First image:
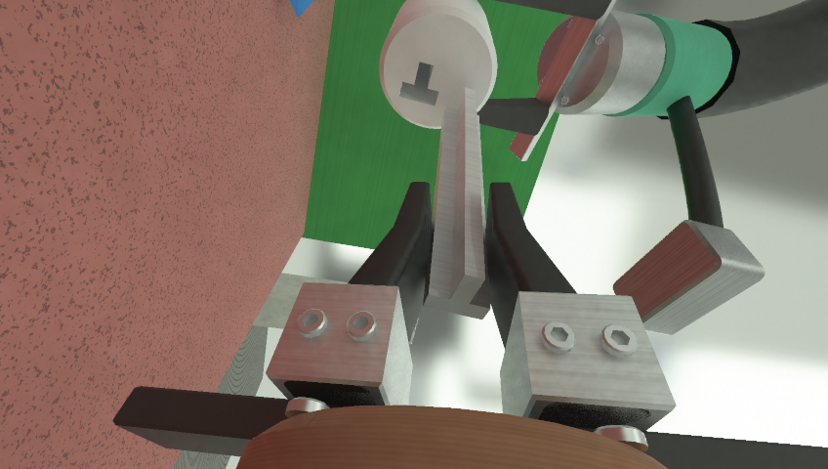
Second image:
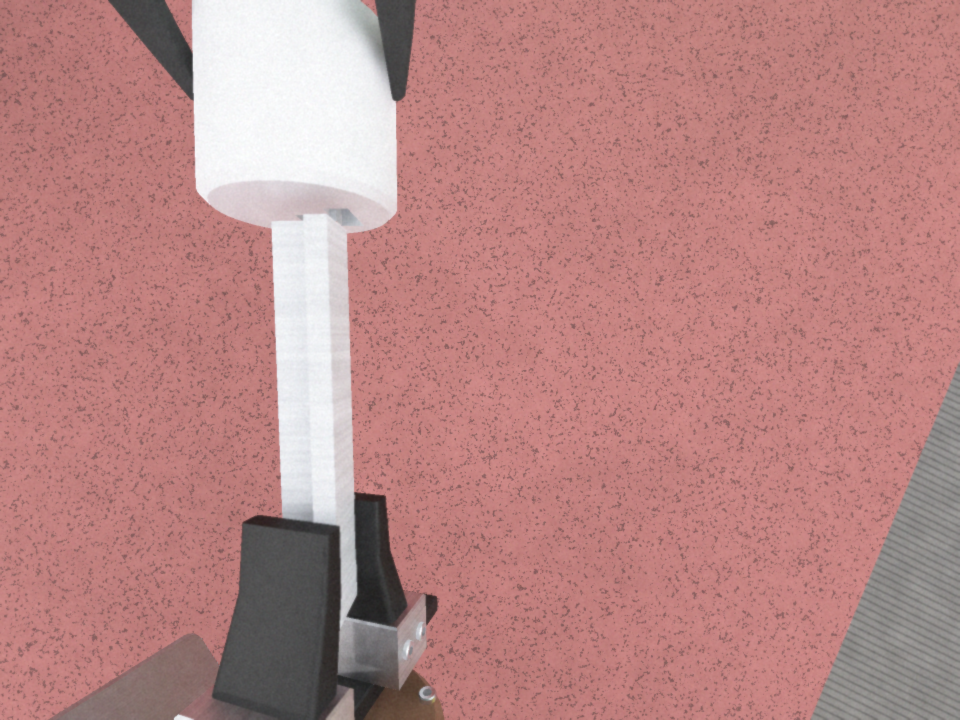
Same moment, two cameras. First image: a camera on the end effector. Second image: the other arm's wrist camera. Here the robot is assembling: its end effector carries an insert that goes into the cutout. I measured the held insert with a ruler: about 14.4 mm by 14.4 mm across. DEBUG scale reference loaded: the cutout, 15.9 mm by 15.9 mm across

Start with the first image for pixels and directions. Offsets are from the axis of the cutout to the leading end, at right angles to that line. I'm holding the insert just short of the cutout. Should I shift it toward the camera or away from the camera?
I should shift it toward the camera.
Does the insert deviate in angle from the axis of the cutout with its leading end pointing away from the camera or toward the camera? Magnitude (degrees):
0 deg
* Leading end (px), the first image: [464, 105]
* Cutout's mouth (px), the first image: [421, 83]
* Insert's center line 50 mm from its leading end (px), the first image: [463, 177]
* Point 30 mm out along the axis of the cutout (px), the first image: [416, 116]
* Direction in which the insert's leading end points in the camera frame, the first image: [0.11, -0.70, 0.70]
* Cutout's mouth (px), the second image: [327, 217]
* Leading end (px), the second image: [306, 223]
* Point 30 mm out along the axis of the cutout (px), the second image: [329, 326]
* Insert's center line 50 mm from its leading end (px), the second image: [313, 434]
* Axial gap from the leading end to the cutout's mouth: 6.9 mm
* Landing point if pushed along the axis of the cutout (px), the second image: [306, 193]
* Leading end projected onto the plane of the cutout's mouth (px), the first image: [463, 98]
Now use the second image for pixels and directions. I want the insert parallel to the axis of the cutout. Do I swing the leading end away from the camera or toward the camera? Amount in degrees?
Away, 1 deg
